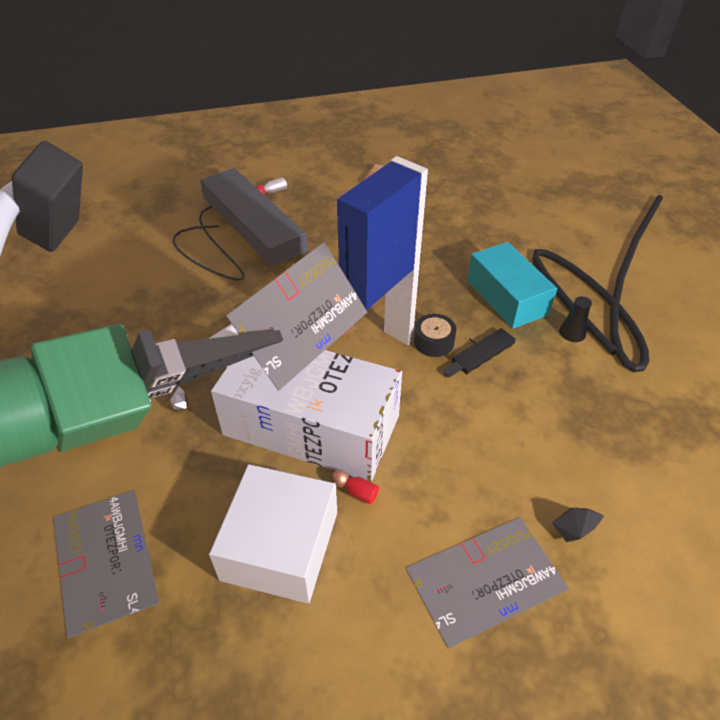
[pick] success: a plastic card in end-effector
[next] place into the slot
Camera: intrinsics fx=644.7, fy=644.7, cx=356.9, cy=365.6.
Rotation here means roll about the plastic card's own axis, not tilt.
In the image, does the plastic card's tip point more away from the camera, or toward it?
away
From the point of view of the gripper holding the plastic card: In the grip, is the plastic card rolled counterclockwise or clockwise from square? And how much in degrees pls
15° clockwise
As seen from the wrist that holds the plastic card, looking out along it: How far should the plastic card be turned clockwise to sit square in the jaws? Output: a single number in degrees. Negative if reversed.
-15
